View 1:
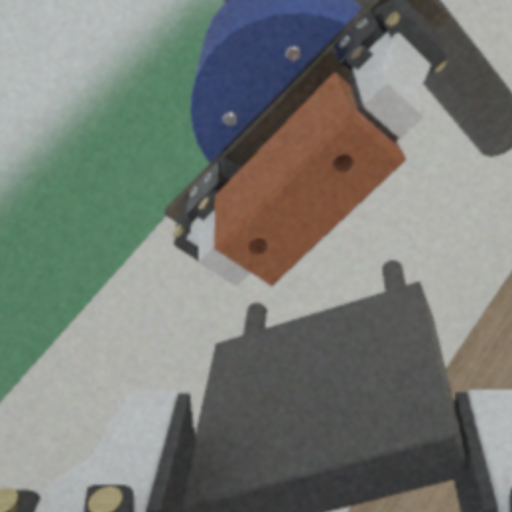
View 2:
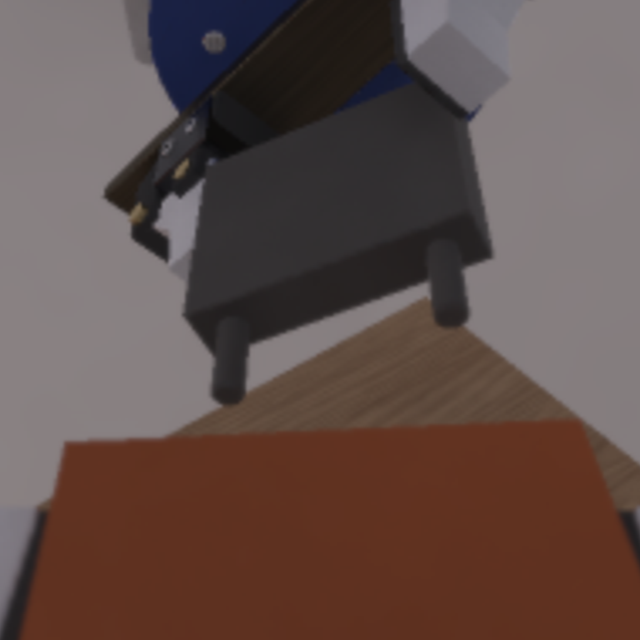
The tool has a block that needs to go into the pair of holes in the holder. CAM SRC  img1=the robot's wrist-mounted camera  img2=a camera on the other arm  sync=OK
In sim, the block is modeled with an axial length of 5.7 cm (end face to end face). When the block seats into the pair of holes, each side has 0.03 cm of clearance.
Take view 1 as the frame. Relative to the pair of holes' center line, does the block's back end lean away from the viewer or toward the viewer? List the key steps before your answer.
If it were straight, the block would be seen about 39° from end-on
It's seen about 36° from end-on
Its back end leans 39 - 36 = 3° toward the viewer, so its leading end points away from the viewer
Answer: toward
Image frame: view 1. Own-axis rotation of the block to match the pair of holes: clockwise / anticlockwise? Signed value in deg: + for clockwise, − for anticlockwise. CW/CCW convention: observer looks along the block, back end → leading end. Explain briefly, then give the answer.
Across its leading end, its midline runs from [248, 312] to [401, 264]
Matched to the pair of holes, that would run from [269, 335] to [382, 237]
So it's rolled about 26° clockwise
Answer: -26
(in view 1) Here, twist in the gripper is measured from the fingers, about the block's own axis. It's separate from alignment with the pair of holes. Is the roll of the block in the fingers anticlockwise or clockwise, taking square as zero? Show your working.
Across its leading end, its midline runs from [248, 312] to [401, 264]
Square in the fingers, that would run from [241, 288] to [405, 288]
So it's rolled about 21° anticlockwise
Answer: anticlockwise
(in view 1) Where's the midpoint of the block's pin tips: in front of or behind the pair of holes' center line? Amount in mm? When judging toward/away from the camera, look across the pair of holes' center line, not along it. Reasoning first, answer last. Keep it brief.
View 1: leading end at [323, 288], pair of holes at [299, 205]
View 2: leading end at [336, 358], pair of holes at [337, 480]
Let g be the gap along the axis, d the offset away from view 1's camera, and s the offset to the right in view 1
s ≈ 2.1 mm
In view 1 it looks 21.3 mm out along the axis: 0.53 g + 0.85 d - 0.01 s = 21.3
In view 2 it looks 16.8 mm out along the axis: 0.69 g - 0.6 d - 0.4 s = 16.8
Solving: g = 30.7 mm, d = 5.9 mm
Answer: 5.9 mm behind
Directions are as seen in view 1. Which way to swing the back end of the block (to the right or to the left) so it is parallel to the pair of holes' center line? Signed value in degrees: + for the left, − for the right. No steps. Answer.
-7
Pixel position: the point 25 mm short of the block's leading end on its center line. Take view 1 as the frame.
[323, 358]
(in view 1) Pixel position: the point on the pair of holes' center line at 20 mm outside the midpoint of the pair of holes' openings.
[307, 246]
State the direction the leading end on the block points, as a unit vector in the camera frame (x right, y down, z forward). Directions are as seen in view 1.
[-0.01, -0.44, 0.90]
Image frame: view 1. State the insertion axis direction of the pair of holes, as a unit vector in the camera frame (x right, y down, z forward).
[-0.14, -0.48, 0.87]
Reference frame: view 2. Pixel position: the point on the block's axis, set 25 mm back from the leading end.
[335, 249]
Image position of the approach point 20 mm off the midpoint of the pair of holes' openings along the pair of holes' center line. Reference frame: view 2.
[327, 372]
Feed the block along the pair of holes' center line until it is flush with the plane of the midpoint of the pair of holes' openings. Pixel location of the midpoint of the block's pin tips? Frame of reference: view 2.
[353, 517]
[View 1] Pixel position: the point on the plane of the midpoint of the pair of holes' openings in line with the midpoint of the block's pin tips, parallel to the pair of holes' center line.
[310, 221]
